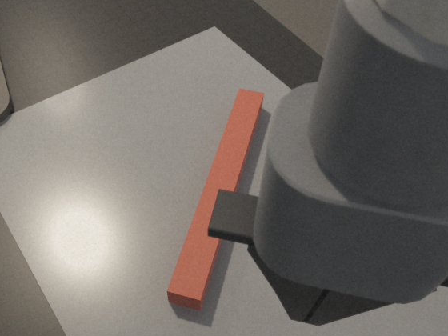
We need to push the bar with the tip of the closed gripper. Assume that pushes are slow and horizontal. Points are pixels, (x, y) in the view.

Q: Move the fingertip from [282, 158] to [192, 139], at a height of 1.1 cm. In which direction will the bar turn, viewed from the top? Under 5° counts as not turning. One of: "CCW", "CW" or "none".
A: CCW

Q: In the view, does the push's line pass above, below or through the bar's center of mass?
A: Above it

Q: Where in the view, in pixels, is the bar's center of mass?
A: [222, 183]
